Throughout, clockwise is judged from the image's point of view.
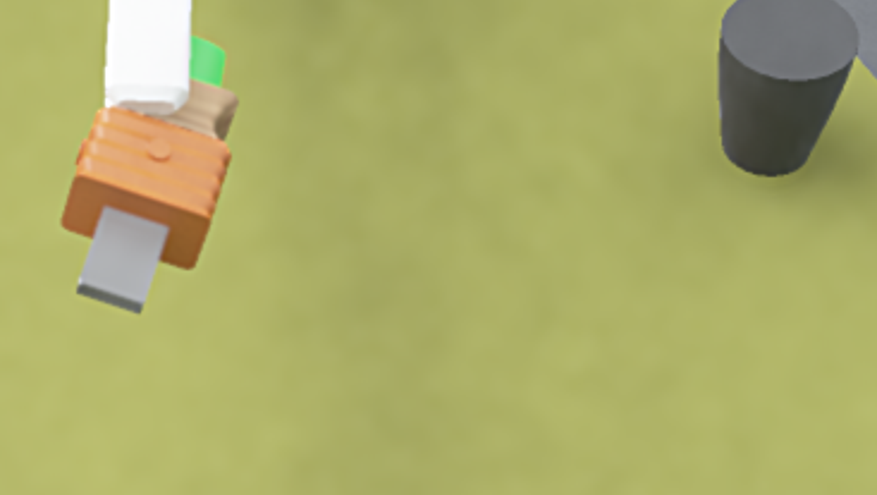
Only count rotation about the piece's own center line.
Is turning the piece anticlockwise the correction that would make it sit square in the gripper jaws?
Yes
